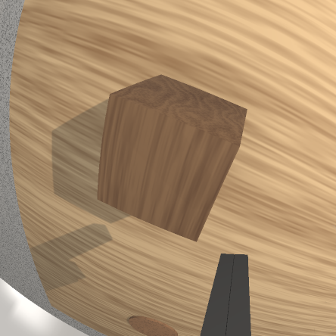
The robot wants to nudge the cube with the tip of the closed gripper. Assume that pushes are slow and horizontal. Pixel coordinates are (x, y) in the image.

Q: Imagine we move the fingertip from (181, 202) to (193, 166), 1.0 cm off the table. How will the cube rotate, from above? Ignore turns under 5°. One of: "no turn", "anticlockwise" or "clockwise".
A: anticlockwise
